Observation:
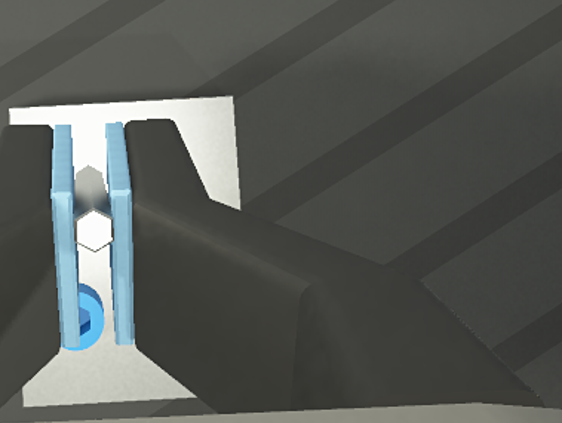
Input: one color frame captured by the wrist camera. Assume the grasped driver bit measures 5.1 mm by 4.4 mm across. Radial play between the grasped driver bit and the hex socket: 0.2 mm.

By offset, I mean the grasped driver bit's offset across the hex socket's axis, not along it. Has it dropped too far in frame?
No
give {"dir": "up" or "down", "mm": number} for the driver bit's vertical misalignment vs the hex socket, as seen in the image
{"dir": "up", "mm": 23.1}
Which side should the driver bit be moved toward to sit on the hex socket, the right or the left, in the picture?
left
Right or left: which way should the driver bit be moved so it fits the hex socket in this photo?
left
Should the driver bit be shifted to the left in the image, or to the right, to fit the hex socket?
It should be shifted to the left.
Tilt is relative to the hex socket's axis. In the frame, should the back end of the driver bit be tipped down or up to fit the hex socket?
up
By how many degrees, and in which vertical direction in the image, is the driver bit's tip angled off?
2° up
